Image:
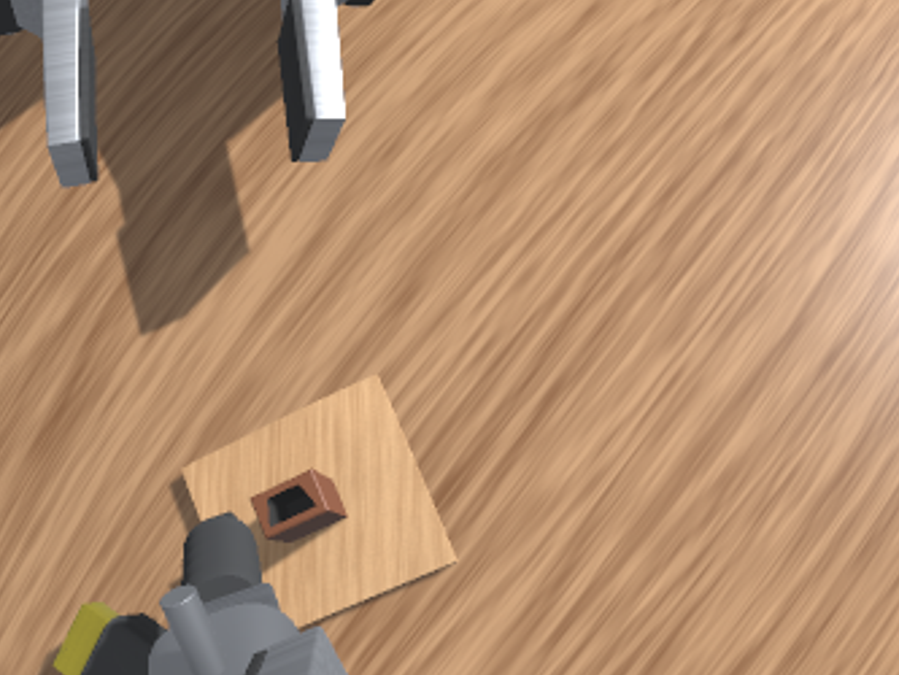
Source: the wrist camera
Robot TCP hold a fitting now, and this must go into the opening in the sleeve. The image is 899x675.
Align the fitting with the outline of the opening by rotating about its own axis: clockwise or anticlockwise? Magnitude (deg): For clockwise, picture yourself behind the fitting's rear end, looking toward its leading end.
7.8 deg anticlockwise
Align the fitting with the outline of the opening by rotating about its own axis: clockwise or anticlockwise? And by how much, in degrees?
7.8 deg anticlockwise
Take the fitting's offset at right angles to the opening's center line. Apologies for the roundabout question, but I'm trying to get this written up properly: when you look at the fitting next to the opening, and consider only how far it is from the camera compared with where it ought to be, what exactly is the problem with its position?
It's too far from the camera
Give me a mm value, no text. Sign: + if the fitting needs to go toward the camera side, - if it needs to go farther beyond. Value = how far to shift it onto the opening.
11.9
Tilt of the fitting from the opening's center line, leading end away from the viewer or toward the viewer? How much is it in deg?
28.5 deg away
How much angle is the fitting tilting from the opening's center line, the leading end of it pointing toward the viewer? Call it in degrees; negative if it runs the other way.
-28.5
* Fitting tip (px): (220, 525)
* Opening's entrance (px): (288, 503)
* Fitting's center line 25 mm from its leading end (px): (222, 577)
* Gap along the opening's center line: 4.2 mm
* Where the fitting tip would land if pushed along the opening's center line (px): (227, 526)
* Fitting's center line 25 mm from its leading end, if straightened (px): (165, 516)
